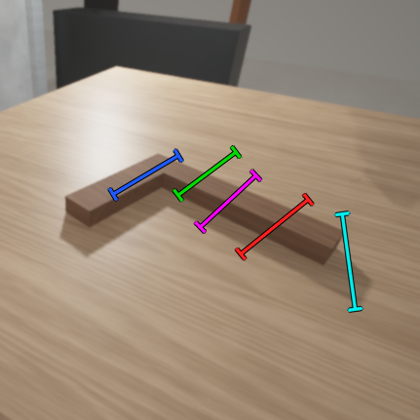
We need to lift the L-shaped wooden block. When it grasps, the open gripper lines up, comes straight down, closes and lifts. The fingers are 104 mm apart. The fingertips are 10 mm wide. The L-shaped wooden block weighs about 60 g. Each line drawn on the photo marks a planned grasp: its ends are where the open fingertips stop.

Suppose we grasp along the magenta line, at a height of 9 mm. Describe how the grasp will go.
It's held firmly, and lifts cleanly.
